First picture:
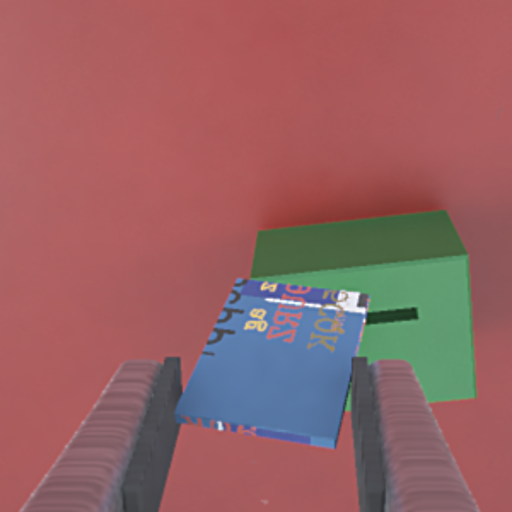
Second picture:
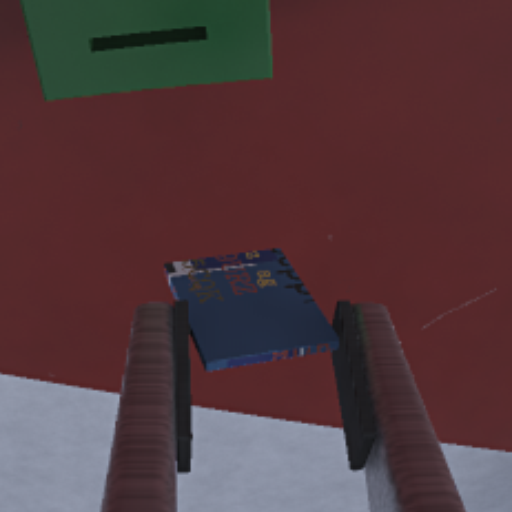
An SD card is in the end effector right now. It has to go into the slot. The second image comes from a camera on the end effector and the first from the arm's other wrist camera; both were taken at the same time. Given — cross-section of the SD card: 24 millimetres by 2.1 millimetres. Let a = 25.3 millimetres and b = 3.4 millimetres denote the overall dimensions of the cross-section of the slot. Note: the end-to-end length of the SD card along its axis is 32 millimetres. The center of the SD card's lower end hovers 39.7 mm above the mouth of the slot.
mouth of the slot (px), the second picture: (147, 38)
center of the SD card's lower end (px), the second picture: (222, 259)
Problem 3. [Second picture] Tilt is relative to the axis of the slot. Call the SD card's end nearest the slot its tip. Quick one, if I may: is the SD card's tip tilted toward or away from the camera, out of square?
Away
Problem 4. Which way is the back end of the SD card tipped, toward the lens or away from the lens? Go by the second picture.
Toward the lens
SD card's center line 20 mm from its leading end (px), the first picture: (274, 370)
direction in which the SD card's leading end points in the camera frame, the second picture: [-0.22, -0.57, 0.80]
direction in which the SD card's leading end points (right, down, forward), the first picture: [0.22, -0.50, 0.84]
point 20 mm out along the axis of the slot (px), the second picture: (146, 87)
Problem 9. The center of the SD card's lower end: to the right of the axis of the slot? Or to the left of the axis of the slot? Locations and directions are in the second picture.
right
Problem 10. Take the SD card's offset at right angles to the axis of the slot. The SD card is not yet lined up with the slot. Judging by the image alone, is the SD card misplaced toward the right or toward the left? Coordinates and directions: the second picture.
Toward the right
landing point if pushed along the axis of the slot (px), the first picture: (303, 211)
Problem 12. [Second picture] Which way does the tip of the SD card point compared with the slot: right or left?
Left
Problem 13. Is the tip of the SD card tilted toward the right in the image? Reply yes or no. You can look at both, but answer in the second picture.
no
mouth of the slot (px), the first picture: (366, 318)
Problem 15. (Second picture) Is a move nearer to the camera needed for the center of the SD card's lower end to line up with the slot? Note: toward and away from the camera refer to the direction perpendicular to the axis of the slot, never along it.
yes
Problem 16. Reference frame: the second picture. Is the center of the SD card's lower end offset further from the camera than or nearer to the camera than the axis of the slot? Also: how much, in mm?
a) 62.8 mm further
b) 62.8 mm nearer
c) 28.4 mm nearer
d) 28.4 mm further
d
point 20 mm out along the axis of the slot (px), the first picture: (373, 364)
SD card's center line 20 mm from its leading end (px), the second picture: (253, 316)
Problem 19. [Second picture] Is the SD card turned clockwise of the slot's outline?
Yes.
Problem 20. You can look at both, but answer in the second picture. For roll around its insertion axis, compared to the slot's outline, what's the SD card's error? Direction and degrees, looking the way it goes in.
Clockwise 7°
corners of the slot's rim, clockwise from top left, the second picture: (88, 38), (206, 26), (207, 39), (90, 52)
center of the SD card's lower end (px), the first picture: (302, 290)
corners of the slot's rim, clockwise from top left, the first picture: (313, 318), (418, 306), (419, 319), (314, 330)
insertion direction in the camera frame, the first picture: [0.00, -0.30, 0.95]
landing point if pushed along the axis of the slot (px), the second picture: (212, 142)
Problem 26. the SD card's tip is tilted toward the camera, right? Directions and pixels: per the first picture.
yes
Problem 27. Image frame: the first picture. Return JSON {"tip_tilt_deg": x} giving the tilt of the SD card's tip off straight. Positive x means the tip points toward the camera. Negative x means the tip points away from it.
{"tip_tilt_deg": 12}
